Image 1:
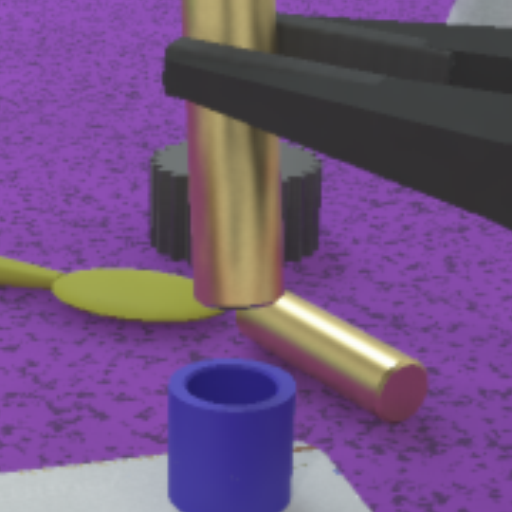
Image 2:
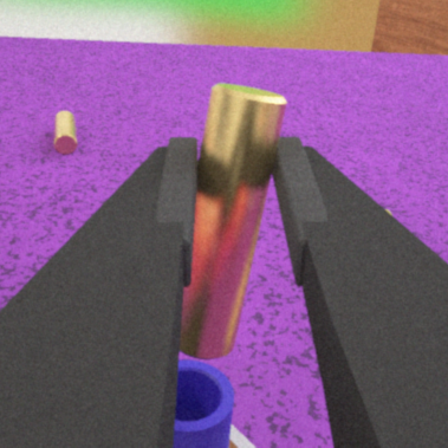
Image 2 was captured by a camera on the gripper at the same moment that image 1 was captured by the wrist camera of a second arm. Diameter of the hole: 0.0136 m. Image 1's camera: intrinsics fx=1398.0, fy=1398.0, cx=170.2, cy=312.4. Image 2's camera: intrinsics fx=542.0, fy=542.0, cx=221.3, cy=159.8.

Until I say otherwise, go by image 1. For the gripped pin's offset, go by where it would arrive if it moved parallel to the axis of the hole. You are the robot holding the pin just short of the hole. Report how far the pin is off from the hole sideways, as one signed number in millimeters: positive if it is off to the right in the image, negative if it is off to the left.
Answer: +1 mm

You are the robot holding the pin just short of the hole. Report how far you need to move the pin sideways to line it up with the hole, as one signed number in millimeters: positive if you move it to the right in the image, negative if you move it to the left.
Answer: -1 mm

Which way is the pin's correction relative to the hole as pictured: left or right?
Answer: Left

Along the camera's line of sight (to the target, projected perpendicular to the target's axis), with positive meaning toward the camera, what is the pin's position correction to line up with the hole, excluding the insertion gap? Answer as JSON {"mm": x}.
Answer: {"mm": 2}

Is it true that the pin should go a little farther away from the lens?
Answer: No

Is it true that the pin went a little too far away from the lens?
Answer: Yes

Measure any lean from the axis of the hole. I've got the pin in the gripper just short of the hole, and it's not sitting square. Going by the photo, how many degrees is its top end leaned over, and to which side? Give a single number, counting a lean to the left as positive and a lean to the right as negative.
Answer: 4°

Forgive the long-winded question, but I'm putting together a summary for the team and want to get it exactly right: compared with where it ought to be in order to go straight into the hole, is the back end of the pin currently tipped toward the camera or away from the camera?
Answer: Away
